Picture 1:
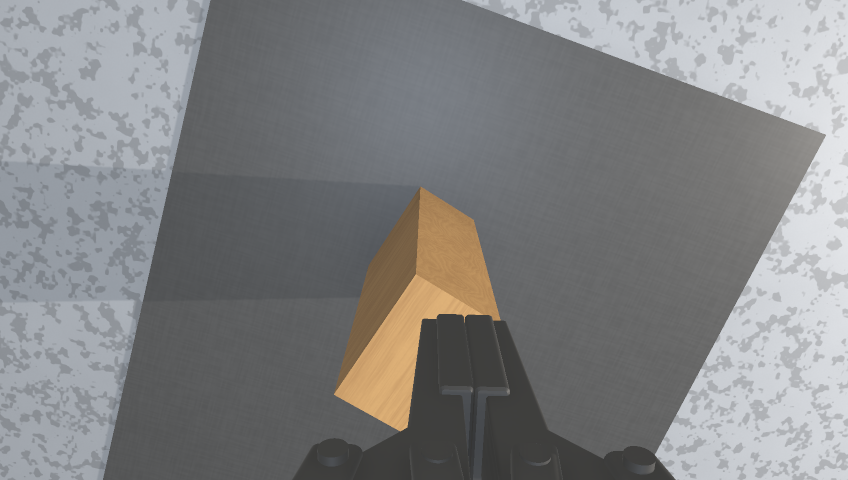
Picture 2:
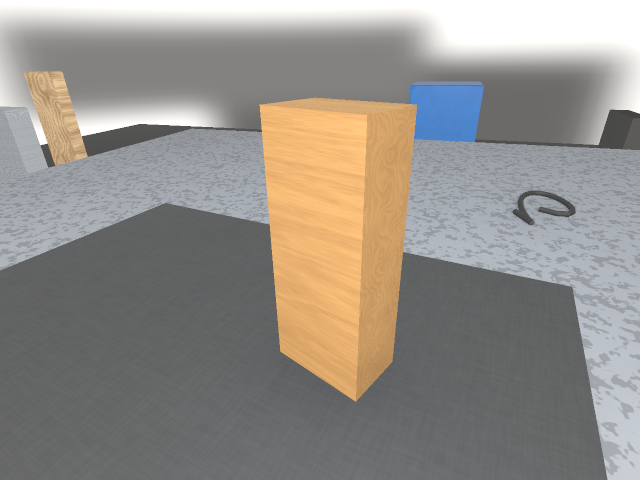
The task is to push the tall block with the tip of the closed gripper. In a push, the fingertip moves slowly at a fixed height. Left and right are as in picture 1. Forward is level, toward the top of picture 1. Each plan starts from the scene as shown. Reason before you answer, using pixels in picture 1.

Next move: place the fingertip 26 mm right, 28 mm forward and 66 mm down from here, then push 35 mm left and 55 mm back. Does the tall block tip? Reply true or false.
Center of mass: [418, 288]
Path: [534, 178] to [424, 334]
The push is 117 mm up, and the edge of the base is 26 mm past the center of mass.
Tipping takes table friction over about 0.2, and most tables have more.
Answer: true

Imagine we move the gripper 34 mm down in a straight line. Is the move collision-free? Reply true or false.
Path of the gripper's tip: [462, 354] to [456, 297]
Height above the table: 183 mm to 149 mm
Nothing is in the way.
Answer: true

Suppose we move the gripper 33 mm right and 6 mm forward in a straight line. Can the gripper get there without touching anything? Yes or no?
Path of the gripper's tip: [462, 354] to [605, 331]
Height above the table: 183 mm to 183 mm
Nothing is in the way.
Answer: Yes
